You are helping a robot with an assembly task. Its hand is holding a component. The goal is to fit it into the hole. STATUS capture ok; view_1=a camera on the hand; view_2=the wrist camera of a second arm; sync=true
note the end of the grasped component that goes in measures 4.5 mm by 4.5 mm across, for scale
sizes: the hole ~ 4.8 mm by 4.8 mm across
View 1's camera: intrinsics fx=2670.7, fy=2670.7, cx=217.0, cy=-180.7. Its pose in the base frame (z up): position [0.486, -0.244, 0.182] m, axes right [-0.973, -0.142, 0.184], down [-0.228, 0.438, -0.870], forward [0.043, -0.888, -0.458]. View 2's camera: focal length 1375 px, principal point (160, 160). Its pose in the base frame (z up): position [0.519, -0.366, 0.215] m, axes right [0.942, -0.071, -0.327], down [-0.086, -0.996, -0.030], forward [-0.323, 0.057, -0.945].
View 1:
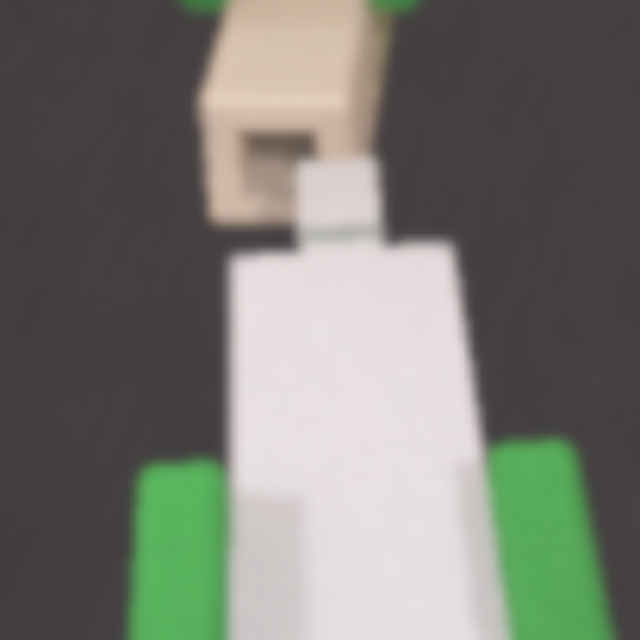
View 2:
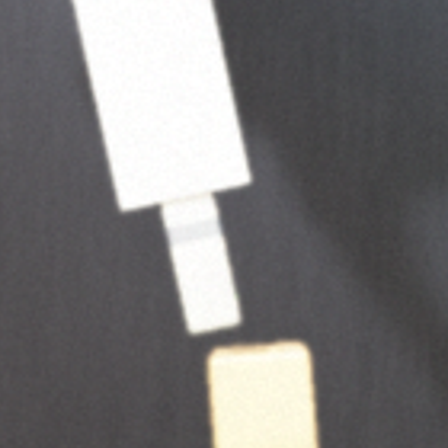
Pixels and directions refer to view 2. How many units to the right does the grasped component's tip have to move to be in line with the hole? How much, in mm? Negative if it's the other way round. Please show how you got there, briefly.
Tip at (215, 323), hole at (258, 350)
Gap along the axis ≈ 2.7 mm
Pushed straight in, it lands at (217, 353)
Its miss has a component of 40.6 px to the left
Scale that way ≈ 10.91 px/mm
Offset = 40.6 / 10.91 = 3.7 mm
So: +3.7
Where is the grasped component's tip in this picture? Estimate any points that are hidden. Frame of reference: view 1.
(337, 193)
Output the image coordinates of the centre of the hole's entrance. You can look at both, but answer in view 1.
(279, 164)
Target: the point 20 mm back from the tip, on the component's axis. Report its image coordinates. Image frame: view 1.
(350, 376)
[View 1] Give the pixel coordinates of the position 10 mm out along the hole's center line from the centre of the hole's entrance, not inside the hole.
(258, 260)
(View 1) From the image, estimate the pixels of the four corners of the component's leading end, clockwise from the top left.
(296, 161), (373, 156), (378, 225), (301, 230)
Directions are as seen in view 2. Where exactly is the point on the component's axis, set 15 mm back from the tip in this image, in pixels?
(180, 164)
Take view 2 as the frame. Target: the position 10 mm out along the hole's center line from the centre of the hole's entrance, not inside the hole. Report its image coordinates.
(249, 241)
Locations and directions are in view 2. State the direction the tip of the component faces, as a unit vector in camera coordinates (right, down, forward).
[0.22, 0.98, 0.04]
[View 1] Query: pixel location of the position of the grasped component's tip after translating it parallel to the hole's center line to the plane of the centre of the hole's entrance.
(342, 168)
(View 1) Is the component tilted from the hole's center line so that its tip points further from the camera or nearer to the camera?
further
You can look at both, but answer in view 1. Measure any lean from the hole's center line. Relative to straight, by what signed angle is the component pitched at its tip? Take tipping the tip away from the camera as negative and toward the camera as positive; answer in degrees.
-7°
